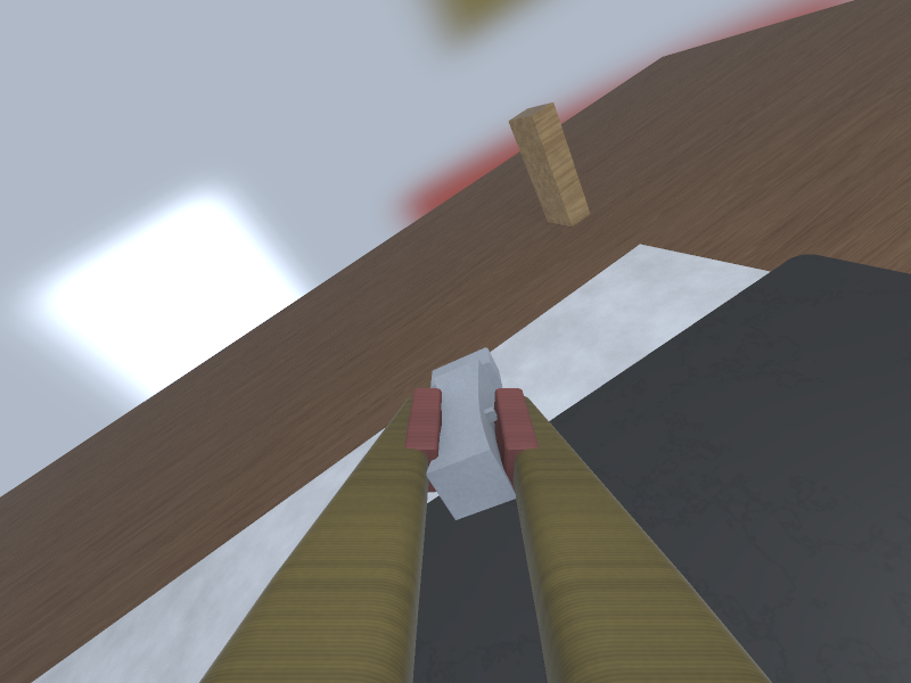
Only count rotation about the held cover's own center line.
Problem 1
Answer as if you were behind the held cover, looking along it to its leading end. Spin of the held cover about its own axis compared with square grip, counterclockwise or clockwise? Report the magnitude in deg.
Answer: Counterclockwise, 26°

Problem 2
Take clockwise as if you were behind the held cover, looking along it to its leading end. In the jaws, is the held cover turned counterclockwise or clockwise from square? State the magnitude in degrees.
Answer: Counterclockwise, 26°

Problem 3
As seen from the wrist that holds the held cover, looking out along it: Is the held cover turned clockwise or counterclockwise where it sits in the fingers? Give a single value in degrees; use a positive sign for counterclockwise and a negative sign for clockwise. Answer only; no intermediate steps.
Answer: 26
